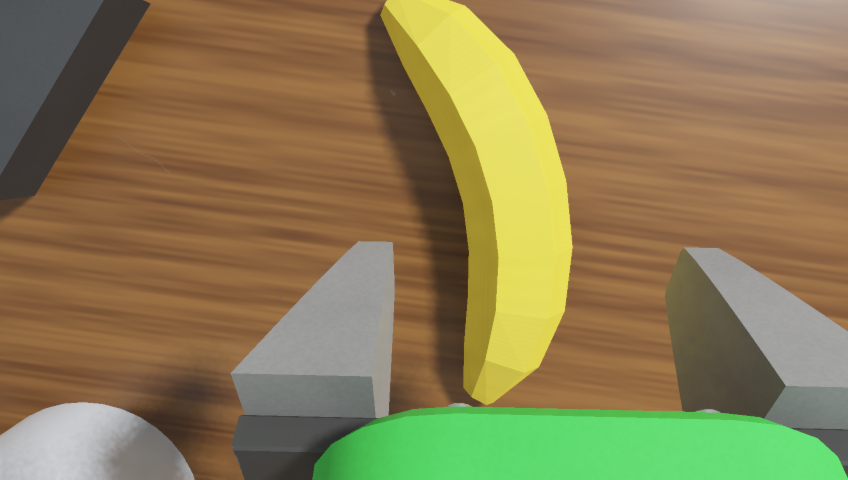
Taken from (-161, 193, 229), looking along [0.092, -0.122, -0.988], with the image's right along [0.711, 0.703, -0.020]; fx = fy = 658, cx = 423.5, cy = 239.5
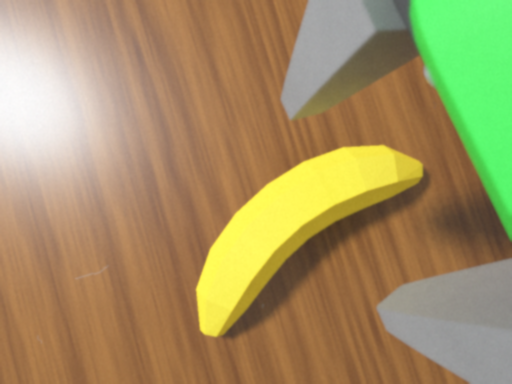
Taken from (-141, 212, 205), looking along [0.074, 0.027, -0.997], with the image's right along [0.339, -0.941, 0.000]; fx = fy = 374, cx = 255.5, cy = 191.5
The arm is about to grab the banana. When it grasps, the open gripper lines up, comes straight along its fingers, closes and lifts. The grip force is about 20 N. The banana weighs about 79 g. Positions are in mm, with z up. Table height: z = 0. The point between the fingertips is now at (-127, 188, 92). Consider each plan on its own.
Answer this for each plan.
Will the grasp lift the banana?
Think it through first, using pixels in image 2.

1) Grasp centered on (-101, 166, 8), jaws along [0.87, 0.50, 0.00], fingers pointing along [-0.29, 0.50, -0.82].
Open fingertips: (353, 124) and (375, 234)
Their height above the table: 8 mm
Way in: clear.
The fingers overlap it by 19 mm from their tips.
Width at the pads: 31 mm
Once gripped, the pads press on it about 10° from head-on.
Weight: about 79 g
Center of mass: (295, 220)
The pads can hold that.
Answer: Yes

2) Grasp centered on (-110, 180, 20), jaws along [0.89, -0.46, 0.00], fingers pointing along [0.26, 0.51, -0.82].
Open fingertips: (296, 224) and (382, 144)
Their height above the table: 20 mm
Way in: a finger hits the banana at (299, 225).
Answer: No

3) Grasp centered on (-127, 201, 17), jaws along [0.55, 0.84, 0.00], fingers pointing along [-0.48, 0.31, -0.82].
Open fingertips: (251, 155) and (322, 249)
Their height above the table: 17 mm
Way in: clear.
The fingers overlap it by 20 mm from their tips.
Width at the pads: 33 mm
Once gripped, the pads press on it head-on.
Weight: about 79 g
Center of mass: (295, 220)
The pads can hold that.
Answer: Yes

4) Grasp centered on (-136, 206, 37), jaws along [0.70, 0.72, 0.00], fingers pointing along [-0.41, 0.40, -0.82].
Open fingertips: (244, 156) and (302, 275)
Their height above the table: 37 mm
Way in: clear.
Between the pads: nothing. They close 4 mm short of it.
Answer: No

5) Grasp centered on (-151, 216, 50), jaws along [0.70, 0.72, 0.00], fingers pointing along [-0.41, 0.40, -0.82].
Open fingertips: (208, 175) and (270, 305)
Their height above the table: 50 mm
Way in: clear.
Between the pads: nothing. They close 20 mm short of it.
Answer: No

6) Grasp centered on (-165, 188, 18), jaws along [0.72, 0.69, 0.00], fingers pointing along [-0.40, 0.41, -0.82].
Open fingertips: (263, 228) and (312, 339)
Their height above the table: 18 mm
Way in: a finger hits the banana at (290, 200).
Answer: No
